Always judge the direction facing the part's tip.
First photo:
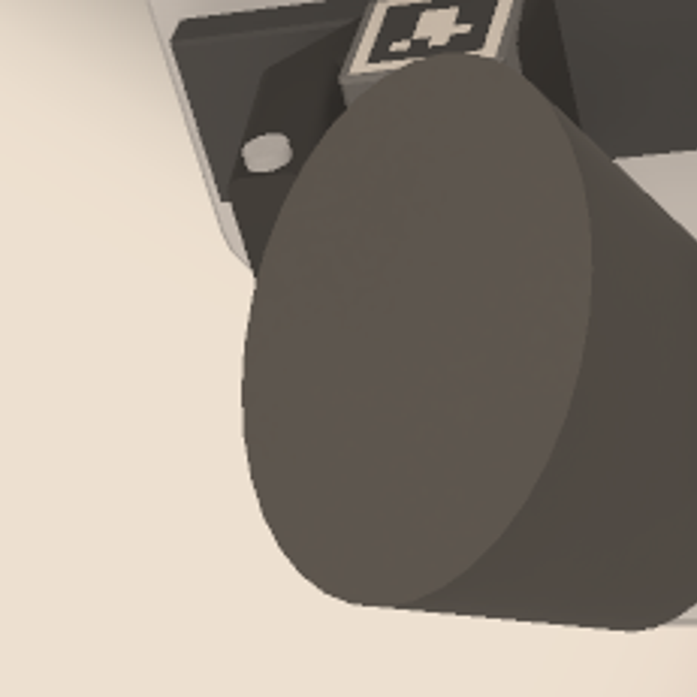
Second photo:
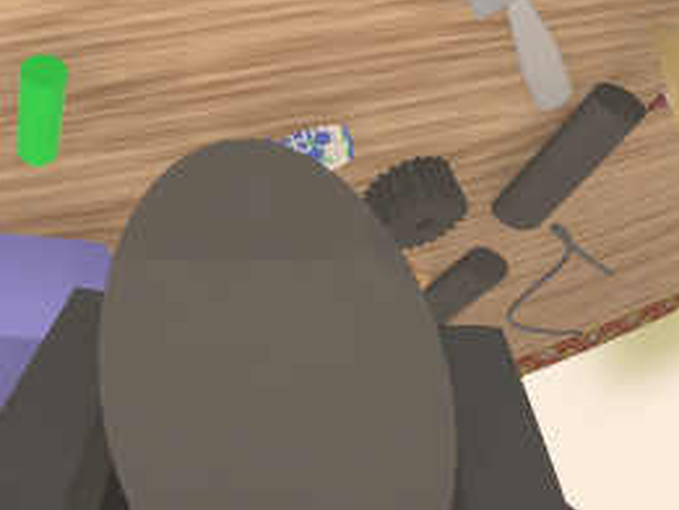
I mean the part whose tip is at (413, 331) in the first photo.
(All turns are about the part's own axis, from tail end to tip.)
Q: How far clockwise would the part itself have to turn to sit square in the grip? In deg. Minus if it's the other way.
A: -16.7
